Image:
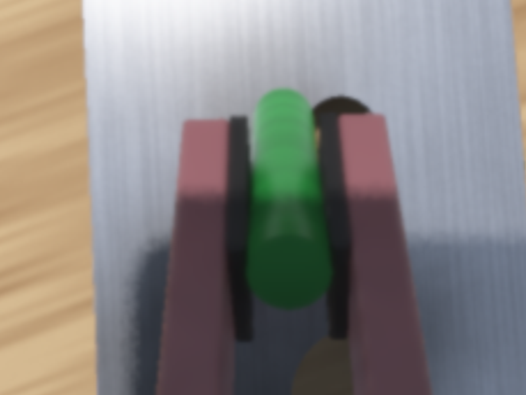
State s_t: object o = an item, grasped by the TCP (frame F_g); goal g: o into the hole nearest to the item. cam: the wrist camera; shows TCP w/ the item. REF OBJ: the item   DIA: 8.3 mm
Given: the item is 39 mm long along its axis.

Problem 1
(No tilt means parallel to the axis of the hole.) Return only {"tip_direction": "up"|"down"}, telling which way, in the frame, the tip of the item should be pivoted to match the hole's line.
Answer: {"tip_direction": "down"}

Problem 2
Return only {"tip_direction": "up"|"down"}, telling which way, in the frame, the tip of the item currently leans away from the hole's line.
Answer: {"tip_direction": "up"}

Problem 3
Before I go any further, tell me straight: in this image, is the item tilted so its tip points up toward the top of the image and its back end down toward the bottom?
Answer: Yes

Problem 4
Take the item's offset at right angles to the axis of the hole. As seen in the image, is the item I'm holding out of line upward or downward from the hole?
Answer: upward

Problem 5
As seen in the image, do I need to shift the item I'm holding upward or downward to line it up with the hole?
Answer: downward

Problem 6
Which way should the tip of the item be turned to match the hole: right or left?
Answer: Left

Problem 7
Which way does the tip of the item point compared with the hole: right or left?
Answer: Right

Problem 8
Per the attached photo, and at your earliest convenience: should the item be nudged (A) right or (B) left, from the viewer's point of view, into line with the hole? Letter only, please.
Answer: A

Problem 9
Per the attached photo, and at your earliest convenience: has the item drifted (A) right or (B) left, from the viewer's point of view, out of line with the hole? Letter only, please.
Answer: B
